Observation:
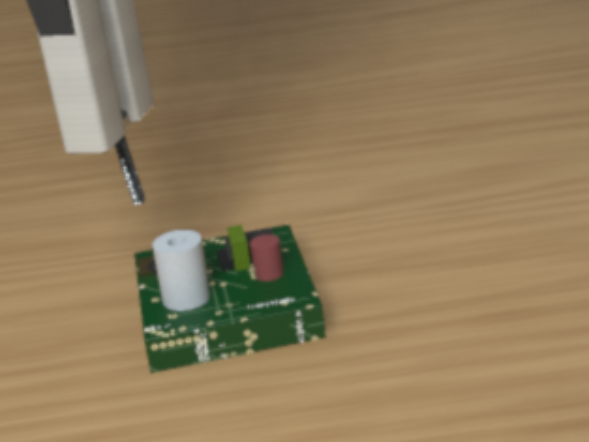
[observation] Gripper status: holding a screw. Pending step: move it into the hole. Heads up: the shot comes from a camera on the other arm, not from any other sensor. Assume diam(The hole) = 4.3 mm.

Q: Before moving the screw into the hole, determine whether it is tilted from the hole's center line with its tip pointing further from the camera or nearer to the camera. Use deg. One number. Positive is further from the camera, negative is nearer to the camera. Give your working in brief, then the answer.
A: If it were straight, the screw would be seen about 65° from end-on
It's seen about 60° from end-on
Its back end leans 65 - 60 = 5° nearer to the camera, so its tip points further from the camera
=> 5
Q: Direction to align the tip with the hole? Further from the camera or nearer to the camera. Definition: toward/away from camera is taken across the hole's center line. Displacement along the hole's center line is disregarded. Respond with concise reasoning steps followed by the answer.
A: Tip at [139, 201], hole at [177, 241]
Gap along the axis ≈ 9.9 mm
Pushed straight in, it lands at [146, 240]
Its miss has a component of 6.5 px further from the camera
Scale that way ≈ 1.99 px/mm
Offset = 6.5 / 1.99 = 3.3 mm
=> Nearer
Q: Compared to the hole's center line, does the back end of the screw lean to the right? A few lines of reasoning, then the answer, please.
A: Tip at [139, 201]
10 mm back along its center line: [127, 164]
If it were straight, that would be at [132, 161]
The difference has a component of 5.6 px to the left
At about 4.61 px/mm, that's 5.6 / 4.61 = 1.2 mm
Its back end leans asin(1.2 / 10) = 7° that way, so its tip points to the right
=> No
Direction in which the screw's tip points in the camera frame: [0.19, 0.86, 0.48]
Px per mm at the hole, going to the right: 4.5
